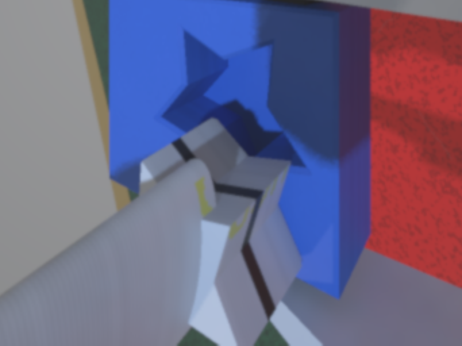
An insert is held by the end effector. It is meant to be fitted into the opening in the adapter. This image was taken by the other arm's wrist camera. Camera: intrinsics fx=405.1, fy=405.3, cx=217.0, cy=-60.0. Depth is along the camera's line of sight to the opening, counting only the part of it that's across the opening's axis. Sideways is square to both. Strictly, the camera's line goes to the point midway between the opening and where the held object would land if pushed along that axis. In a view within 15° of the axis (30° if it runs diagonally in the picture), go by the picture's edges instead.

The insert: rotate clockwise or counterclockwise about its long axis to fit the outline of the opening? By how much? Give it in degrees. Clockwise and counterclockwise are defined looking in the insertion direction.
Counterclockwise, 12 degrees
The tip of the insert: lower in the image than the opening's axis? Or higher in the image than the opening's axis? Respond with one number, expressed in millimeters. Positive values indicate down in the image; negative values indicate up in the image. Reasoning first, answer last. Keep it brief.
Tip at (241, 193), opening at (221, 111)
Gap along the axis ≈ 0.3 mm
Pushed straight in, it lands at (242, 192)
Its miss has a component of 77.3 px down in the image
Scale that way ≈ 6.82 px/mm
Offset = 77.3 / 6.82 = 11.3 mm
=> 11.3
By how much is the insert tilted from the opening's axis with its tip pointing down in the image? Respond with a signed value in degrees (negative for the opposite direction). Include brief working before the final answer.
Tip at (241, 193)
20 mm back along its center line: (151, 281)
If it were straight, that would be at (150, 279)
The difference has a component of 2.3 px down in the image
At about 10.0 px/mm, that's 2.3 / 10.0 = 0.2 mm
Its rear end leans asin(0.2 / 20) = 1° that way, so its tip points up in the image
=> -1
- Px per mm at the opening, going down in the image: 6.5
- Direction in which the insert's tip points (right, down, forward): [0.58, -0.01, 0.81]
